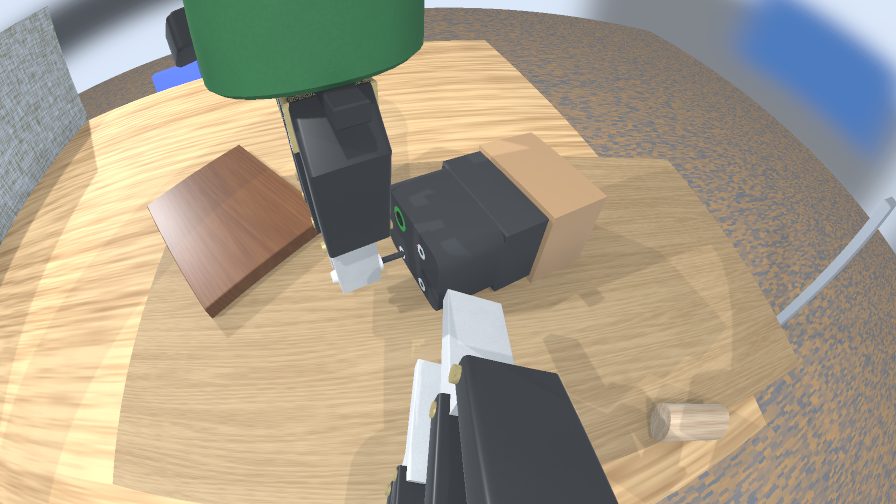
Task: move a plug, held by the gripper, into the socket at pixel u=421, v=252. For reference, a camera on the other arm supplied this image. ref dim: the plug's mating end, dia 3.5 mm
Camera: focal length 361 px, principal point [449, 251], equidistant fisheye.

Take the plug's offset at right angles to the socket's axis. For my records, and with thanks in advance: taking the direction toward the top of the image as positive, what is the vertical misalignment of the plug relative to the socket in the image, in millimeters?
+2.7 mm
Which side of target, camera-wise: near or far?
Far.
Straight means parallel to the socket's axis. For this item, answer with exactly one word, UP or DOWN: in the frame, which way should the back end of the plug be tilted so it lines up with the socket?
DOWN
